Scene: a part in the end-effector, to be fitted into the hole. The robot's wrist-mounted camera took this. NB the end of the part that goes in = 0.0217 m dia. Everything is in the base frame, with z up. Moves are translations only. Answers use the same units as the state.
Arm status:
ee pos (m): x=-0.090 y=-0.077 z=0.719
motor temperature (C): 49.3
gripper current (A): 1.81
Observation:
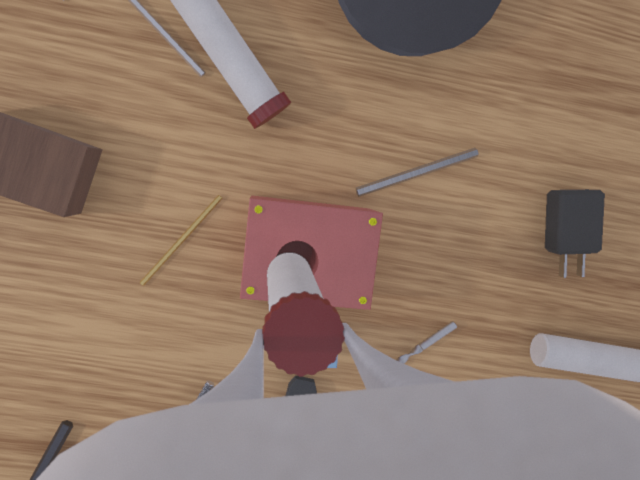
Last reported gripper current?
1.81 A
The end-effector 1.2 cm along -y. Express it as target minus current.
x=0.000 y=-0.012 z=0.000
